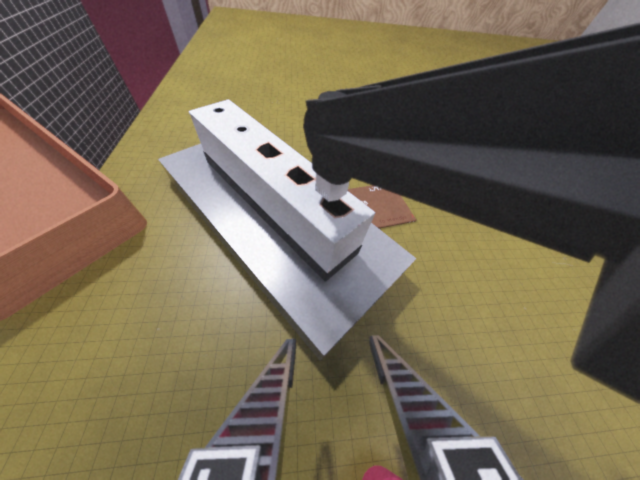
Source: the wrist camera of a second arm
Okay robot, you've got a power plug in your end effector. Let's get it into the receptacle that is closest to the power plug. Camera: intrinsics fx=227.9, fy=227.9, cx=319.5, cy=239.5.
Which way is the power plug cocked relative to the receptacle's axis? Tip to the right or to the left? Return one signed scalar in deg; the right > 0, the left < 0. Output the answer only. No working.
+2
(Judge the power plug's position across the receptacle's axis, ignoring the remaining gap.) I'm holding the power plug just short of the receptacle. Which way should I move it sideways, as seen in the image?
Right.
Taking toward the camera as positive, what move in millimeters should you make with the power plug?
3.8 mm
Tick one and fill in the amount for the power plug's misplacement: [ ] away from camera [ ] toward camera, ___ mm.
Away from camera, 3.8 mm
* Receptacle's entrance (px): [335, 205]
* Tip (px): [329, 191]
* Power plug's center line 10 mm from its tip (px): [331, 175]
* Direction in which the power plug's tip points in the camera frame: [-0.05, 0.60, 0.80]
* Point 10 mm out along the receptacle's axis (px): [338, 192]
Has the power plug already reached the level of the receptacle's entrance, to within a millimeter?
No
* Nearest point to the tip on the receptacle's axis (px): [336, 198]
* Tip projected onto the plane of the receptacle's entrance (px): [328, 199]
